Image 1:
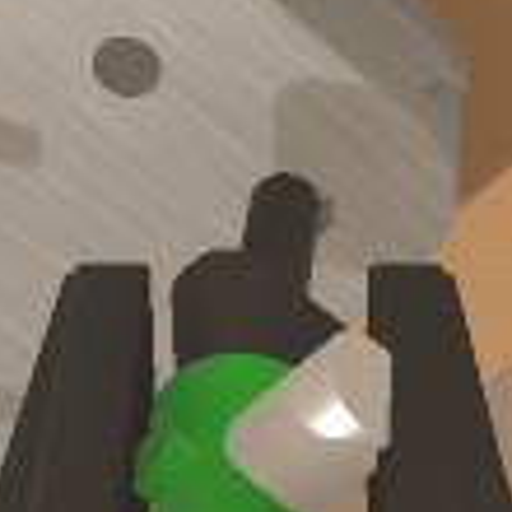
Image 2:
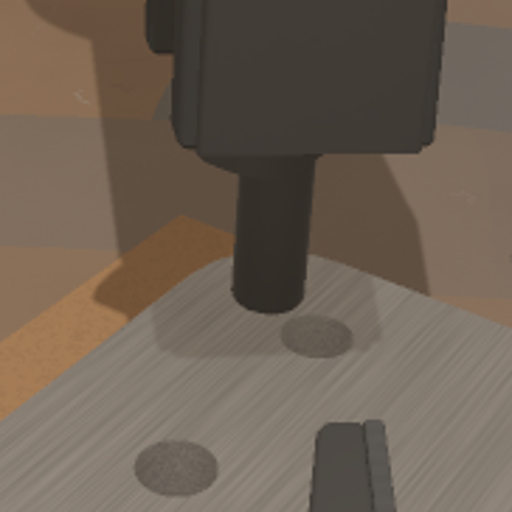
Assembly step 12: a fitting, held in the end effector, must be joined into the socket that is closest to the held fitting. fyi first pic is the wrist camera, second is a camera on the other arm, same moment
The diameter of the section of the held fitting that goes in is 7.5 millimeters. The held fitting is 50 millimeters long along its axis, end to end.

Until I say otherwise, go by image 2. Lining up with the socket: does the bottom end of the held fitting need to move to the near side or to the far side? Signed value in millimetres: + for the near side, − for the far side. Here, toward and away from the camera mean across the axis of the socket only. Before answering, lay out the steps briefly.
Image 2: tip at (267, 294), socket at (316, 336)
Image 1: tip at (285, 200), socket at (300, 209)
Let g be the gap along the axis, d the offset away from image 2's camera, and s the offset to the right in image 2
s ≈ -5.3 mm
In image 2 it looks 3.7 mm out along the axis: 0.81 g + 0.58 d + 0.01 s = 3.7
In image 1 it looks -1.7 mm across the axis (right is positive): 1.0 d - 0.06 s = -1.7
Solving: g = 6.1 mm, d = -2.0 mm
Answer: -2.0
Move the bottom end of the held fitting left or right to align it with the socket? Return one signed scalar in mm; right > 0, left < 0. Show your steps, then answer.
Tip at (267, 294), socket at (316, 336)
Gap along the axis ≈ 6.0 mm
Pushed straight in, it lands at (264, 343)
Its miss has a component of 51.5 px left
Scale that way ≈ 9.63 px/mm
Offset = 51.5 / 9.63 = 5.3 mm
Answer: +5.3
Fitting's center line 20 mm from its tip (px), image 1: (262, 336)
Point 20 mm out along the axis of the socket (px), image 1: (275, 337)
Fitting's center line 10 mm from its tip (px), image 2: (274, 209)
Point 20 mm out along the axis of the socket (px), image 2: (330, 169)
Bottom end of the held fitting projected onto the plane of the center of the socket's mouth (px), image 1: (293, 166)
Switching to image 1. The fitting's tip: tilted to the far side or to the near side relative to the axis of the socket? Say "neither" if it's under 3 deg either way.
neither
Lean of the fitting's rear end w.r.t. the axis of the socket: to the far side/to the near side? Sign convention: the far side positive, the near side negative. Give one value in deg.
+1
